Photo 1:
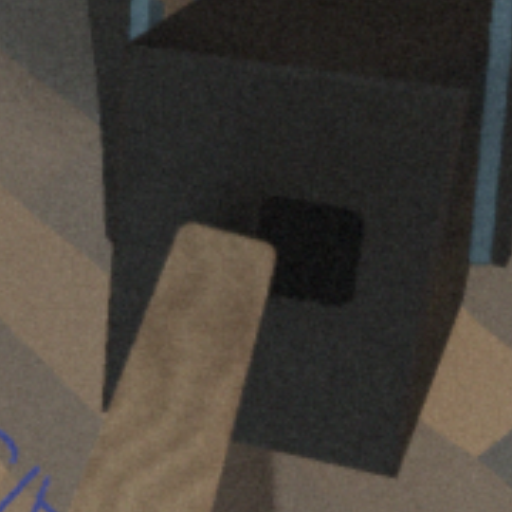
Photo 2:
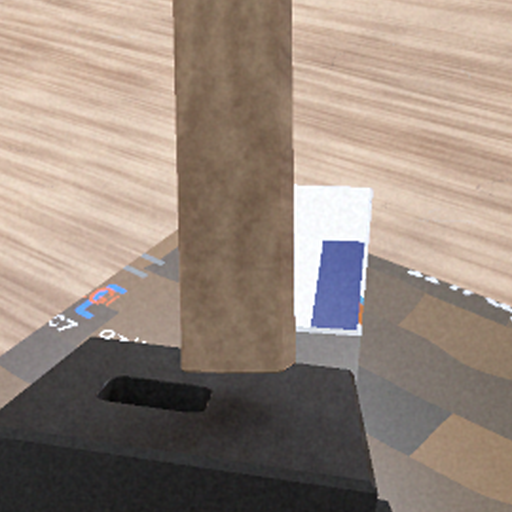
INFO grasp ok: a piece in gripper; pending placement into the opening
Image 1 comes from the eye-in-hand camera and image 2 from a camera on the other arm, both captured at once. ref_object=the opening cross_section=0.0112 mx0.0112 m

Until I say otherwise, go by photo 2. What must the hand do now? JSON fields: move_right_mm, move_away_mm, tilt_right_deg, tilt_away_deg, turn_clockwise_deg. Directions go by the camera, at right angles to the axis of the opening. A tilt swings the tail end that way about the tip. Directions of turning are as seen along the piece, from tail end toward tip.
{"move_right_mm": -8.6, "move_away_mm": -2.2, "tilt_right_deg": 8, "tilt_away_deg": -7, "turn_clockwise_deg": -9}
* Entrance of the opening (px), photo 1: (305, 252)
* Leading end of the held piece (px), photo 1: (218, 275)
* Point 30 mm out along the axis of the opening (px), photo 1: (227, 367)
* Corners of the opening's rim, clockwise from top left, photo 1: (260, 194), (366, 211), (350, 311), (248, 291)
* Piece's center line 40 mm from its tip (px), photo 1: (146, 496)
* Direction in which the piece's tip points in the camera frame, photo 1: [0.26, -0.55, 0.79]
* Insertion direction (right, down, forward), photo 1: [0.39, -0.44, 0.81]
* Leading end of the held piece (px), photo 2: (239, 367)
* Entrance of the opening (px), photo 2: (155, 392)
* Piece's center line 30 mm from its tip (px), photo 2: (234, 79)
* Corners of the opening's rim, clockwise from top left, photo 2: (114, 374), (213, 387), (201, 414), (92, 398)
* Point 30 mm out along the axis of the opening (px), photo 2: (185, 100)
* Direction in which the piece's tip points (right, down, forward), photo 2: [0.03, 0.99, 0.10]
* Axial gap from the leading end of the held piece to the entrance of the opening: 0.3 cm
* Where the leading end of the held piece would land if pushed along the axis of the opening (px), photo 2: (236, 396)
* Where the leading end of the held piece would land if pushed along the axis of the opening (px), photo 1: (226, 264)
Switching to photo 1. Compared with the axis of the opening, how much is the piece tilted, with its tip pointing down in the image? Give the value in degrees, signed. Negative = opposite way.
-6
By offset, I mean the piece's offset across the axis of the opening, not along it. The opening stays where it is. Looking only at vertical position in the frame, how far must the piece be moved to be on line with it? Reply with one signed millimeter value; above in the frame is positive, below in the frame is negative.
+3 mm
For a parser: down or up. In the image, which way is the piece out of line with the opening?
down
